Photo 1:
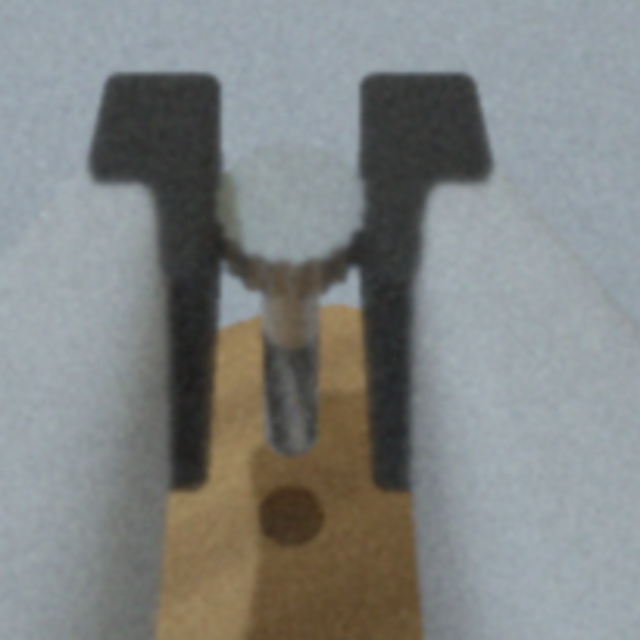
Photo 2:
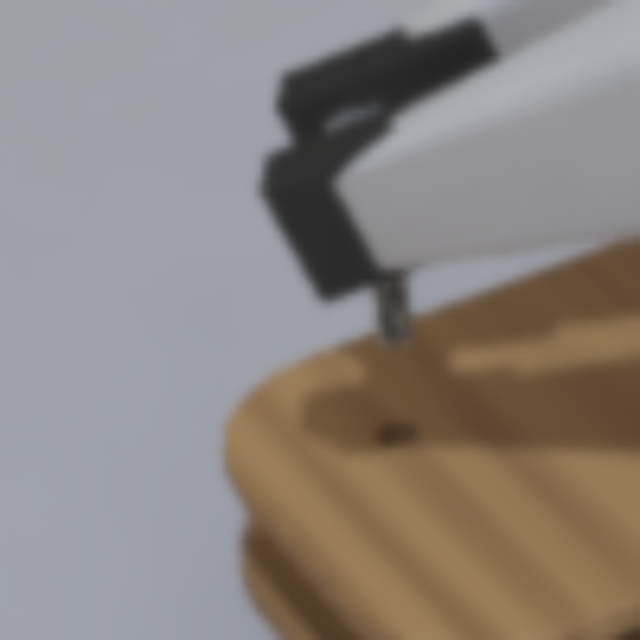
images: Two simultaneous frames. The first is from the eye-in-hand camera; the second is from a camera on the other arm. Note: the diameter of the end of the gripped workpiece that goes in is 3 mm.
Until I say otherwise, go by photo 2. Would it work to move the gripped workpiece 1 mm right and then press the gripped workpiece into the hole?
Not yet. That move goes the wrong way. Shift the gripped workpiece 1 mm left. Then guide it straight in.
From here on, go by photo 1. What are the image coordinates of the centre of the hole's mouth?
(291, 515)
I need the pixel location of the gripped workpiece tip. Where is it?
(290, 433)
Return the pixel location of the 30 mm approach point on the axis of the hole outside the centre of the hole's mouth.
(291, 156)
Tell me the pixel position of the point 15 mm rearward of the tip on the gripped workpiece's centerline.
(290, 251)
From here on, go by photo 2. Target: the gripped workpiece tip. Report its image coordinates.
(396, 336)
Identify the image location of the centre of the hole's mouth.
(397, 434)
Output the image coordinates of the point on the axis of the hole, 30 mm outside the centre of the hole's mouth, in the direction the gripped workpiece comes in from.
(356, 105)
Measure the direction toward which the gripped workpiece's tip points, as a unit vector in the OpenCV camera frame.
[0.10, 0.89, 0.44]
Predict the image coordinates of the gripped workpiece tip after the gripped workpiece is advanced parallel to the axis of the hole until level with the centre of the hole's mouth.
(408, 434)
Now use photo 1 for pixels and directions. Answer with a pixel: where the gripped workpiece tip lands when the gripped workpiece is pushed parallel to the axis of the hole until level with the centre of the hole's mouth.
(290, 529)
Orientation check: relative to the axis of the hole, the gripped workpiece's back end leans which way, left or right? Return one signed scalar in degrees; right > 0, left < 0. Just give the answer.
0
